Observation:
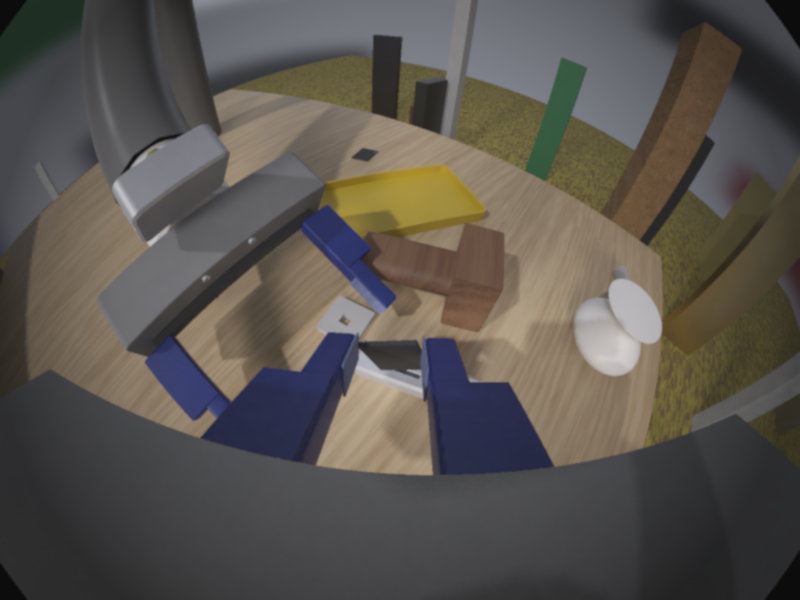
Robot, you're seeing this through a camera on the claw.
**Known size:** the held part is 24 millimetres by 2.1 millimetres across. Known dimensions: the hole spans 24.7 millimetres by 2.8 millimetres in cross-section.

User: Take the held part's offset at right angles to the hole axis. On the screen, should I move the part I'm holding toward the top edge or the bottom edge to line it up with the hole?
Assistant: top
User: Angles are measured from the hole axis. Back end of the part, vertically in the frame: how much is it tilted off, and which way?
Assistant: 6°, up
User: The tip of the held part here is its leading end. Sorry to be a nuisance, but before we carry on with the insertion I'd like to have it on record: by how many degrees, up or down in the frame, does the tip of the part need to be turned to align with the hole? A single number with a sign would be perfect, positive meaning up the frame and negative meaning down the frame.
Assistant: +6°
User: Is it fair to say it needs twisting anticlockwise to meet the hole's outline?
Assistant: No
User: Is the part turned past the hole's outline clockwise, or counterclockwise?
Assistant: counterclockwise
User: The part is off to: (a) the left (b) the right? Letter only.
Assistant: b
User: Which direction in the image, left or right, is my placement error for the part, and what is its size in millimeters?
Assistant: Right, 2 mm
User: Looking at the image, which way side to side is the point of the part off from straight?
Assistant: Right
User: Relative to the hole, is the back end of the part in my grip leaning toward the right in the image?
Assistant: No
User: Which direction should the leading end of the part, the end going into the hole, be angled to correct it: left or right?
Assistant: left
